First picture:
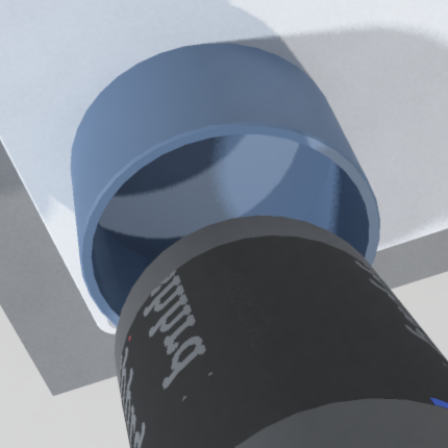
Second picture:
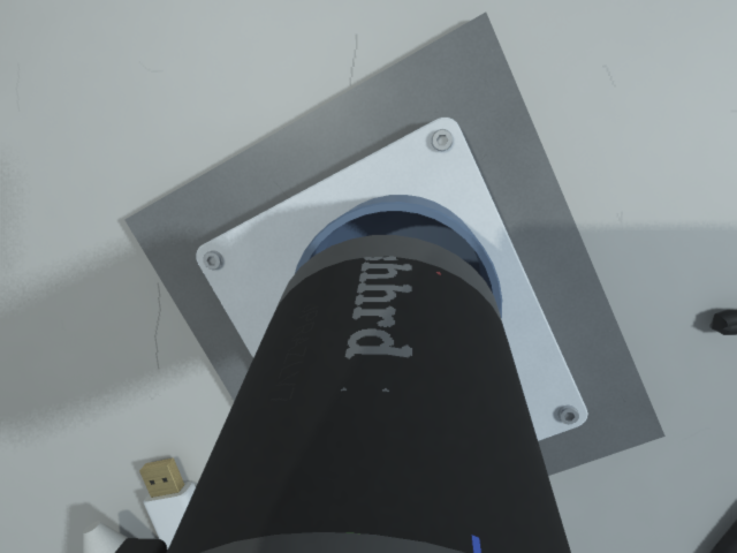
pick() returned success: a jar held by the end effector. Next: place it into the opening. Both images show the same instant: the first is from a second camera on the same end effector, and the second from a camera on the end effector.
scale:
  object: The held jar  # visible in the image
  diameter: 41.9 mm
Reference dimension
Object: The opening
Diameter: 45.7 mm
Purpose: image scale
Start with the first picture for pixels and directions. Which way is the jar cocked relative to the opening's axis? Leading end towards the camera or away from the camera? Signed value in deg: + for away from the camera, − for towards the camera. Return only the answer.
+16
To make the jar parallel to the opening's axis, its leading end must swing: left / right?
Right
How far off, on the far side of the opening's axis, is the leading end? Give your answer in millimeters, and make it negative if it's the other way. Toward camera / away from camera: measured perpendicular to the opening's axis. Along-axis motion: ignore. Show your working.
The first picture: leading end at [251, 341], opening at [229, 249]
The second picture: leading end at [387, 329], opening at [393, 309]
Let g be the gap along the axis, d the offset away from the first picture's camera, and s the offset to the right in the first picture
s ≈ -0.7 mm
In the first picture it looks 13.8 mm out along the axis: 0.66 g + 0.75 d = 13.8
In the second picture it looks 4.0 mm out along the axis: 0.31 g - 0.81 d + 0.5 s = 4.0
Solving: g = 18.8 mm, d = 1.8 mm
Final answer: +1.8
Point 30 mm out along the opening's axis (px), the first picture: [270, 388]
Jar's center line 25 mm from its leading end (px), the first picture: [295, 435]
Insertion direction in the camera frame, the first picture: [-0.03, -0.50, 0.86]
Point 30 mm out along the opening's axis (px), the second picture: [383, 363]
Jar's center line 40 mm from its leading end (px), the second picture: [372, 538]
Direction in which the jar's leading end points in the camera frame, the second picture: [0.08, -0.51, 0.86]
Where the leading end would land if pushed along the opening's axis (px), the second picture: [393, 300]
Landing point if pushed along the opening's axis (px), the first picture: [228, 259]
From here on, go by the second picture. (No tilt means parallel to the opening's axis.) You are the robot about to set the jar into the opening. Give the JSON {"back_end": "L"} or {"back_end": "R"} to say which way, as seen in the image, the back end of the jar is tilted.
{"back_end": "R"}
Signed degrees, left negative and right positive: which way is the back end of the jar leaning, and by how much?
+4°
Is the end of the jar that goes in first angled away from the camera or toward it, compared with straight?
toward
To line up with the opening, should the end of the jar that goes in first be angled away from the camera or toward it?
away
